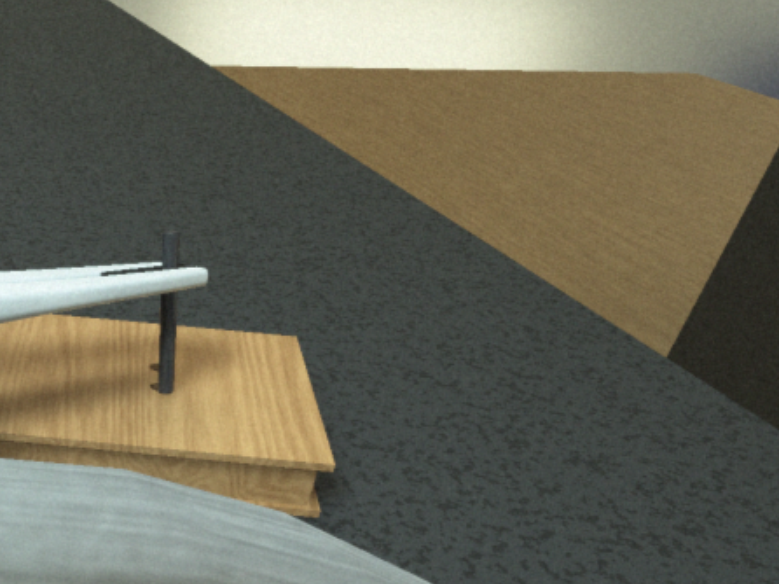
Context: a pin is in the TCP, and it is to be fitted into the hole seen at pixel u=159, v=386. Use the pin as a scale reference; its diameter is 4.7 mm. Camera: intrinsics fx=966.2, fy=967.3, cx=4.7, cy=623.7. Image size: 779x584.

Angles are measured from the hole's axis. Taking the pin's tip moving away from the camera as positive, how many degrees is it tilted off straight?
-13°

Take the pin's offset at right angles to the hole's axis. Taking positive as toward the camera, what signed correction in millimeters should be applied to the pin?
-4 mm

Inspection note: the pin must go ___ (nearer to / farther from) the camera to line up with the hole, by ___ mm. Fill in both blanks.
Farther from, 4 mm

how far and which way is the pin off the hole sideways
2 mm right

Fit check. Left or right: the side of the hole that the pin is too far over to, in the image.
Right

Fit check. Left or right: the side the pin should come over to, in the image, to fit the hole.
Left

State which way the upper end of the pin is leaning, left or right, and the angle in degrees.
Left, 8 degrees
